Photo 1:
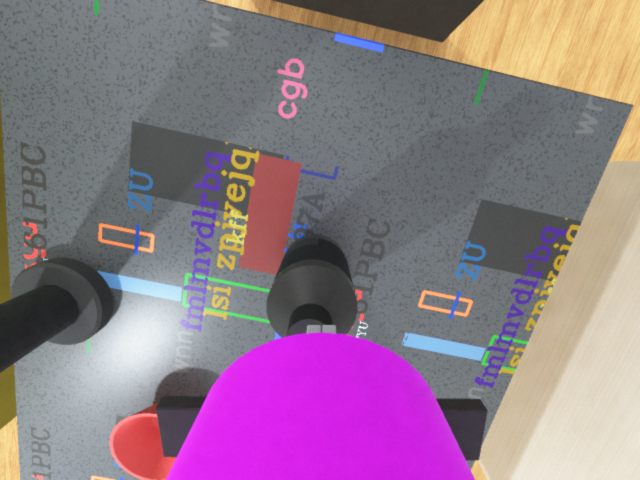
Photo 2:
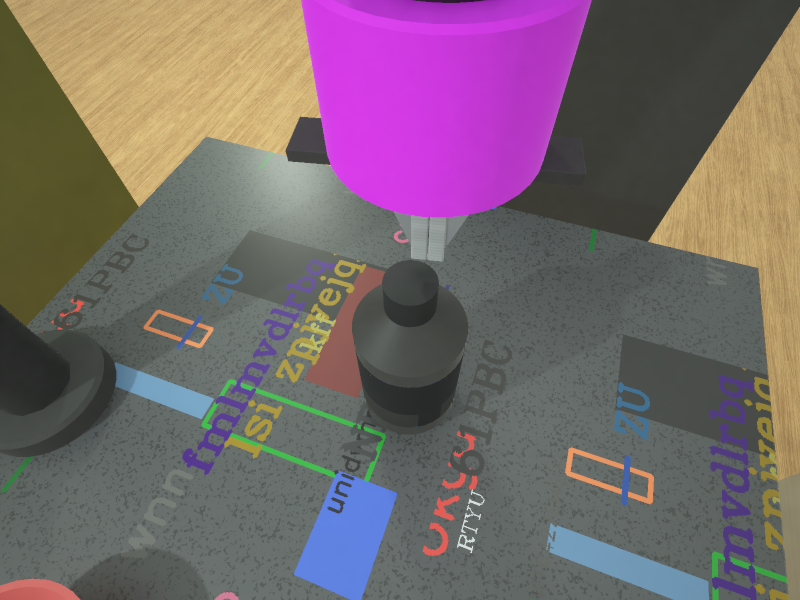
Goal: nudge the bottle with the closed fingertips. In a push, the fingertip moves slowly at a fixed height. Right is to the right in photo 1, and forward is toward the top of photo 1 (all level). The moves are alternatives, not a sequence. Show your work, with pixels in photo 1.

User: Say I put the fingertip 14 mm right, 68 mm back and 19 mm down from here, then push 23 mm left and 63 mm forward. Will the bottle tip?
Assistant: Center of mass: (313, 286)
Path: (341, 404) to (306, 319)
The push is 120 mm up, and the edge of the base is 33 mm past the center of mass.
Tipping takes table friction over about 0.3, and most tables have more.
Answer: Yes

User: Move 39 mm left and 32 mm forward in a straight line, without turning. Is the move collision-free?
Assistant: Path of the gripper's tip: (321, 330) to (247, 276)
Height above the table: 140 mm to 140 mm
Nothing is in the way.
Answer: Yes.

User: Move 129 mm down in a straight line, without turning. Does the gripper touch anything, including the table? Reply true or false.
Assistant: Path of the gripper's tip: (321, 330) to (321, 258)
Height above the table: 140 mm to 11 mm
After 9 mm, a finger hits the bottle at (323, 322).
Answer: true
